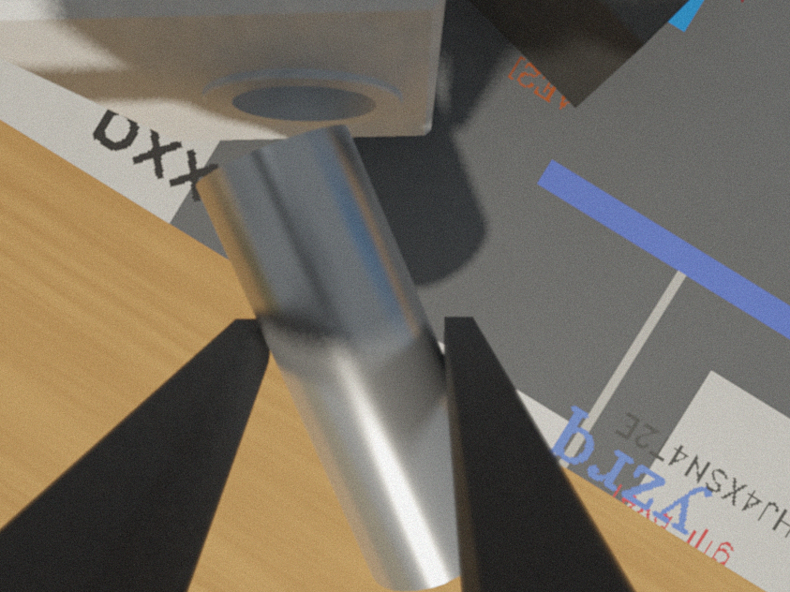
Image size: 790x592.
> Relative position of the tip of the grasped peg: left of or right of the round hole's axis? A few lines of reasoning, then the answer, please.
Tip at [273, 157], round hole at [305, 105]
Gap along the axis ≈ 13.4 mm
Pushed straight in, it lands at [272, 85]
Its miss has a component of 33.0 px left
Scale that way ≈ 5.13 px/mm
Offset = 33.0 / 5.13 = 6.4 mm
Final answer: Left

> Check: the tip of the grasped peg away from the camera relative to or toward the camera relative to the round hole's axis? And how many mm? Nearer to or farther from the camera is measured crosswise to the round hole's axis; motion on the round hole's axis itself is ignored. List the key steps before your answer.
Tip at [273, 157], round hole at [305, 105]
Gap along the axis ≈ 13.4 mm
Pushed straight in, it lands at [272, 85]
Its miss has a component of 19.7 px toward the camera
Scale that way ≈ 1.31 px/mm
Offset = 19.7 / 1.31 = 15.0 mm
Final answer: Toward, 15.0 mm

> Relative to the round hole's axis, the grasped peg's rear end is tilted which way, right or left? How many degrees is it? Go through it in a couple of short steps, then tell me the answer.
Tip at [273, 157]
50 mm back along its center line: [379, 398]
If it were straight, that would be at [280, 425]
The difference has a component of 99.9 px right
At about 5.31 px/mm, that's 99.9 / 5.31 = 18.8 mm
Its rear end leans asin(18.8 / 50) = 22° that way, so its tip points left
Final answer: Right, 22 degrees

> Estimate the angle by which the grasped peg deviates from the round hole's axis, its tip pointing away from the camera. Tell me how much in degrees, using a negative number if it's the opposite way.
-1
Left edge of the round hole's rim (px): [232, 103]
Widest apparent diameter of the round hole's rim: 144 px
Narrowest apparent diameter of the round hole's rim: 35 px
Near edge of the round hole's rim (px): [307, 86]
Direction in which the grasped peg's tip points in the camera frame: [-0.39, -0.92, -0.09]
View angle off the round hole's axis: 76 degrees
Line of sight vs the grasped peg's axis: 82 degrees
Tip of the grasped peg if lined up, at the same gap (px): [307, 169]
